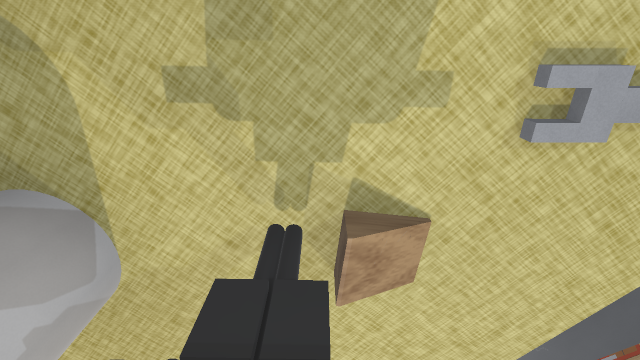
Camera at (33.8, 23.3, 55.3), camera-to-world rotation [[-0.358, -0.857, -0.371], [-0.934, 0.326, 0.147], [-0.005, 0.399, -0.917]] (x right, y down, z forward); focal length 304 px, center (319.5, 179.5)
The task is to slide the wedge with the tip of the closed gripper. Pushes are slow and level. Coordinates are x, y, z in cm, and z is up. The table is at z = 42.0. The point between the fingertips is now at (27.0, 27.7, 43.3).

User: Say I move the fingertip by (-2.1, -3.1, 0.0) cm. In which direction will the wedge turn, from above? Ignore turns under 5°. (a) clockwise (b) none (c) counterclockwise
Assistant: a

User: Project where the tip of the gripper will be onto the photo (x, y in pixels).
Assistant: (362, 247)

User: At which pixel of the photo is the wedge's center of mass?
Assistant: (371, 255)

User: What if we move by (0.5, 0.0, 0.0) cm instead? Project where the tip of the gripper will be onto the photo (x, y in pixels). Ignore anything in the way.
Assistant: (280, 223)

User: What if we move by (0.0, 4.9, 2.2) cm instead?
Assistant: (174, 296)
